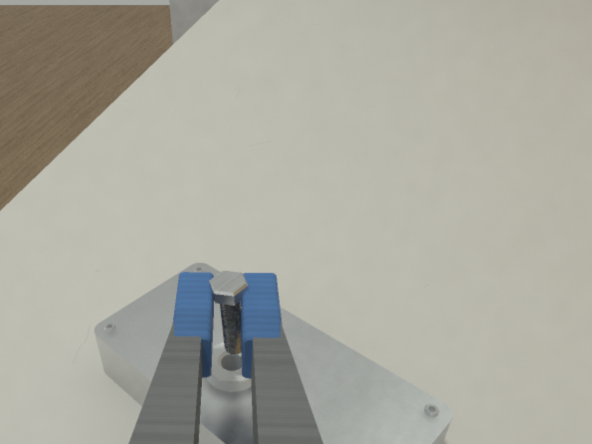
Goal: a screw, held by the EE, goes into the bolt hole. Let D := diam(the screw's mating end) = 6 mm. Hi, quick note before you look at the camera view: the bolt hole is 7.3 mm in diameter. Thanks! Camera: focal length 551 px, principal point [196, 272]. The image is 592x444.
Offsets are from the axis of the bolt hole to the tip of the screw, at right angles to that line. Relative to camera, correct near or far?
Far
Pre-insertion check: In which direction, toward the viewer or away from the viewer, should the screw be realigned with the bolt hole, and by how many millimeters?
Away from the viewer, 4.8 mm
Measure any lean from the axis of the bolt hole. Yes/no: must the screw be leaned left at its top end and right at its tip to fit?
no
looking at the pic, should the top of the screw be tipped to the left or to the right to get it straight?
right
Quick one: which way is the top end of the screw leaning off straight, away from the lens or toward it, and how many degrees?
Toward the lens, 3°
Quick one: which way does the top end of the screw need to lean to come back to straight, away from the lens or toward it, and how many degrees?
Away from the lens, 3°
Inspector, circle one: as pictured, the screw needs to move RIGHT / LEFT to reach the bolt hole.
Left
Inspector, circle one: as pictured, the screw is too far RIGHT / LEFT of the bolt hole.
Right
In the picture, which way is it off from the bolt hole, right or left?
right
